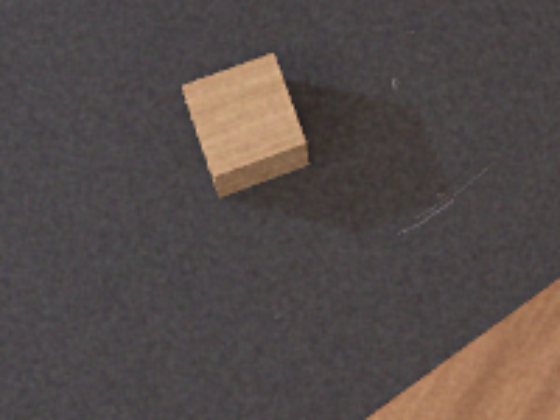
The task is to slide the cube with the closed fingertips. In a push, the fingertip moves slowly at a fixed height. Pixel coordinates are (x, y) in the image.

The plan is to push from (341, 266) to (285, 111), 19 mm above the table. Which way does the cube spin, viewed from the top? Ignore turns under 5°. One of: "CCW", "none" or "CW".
CCW
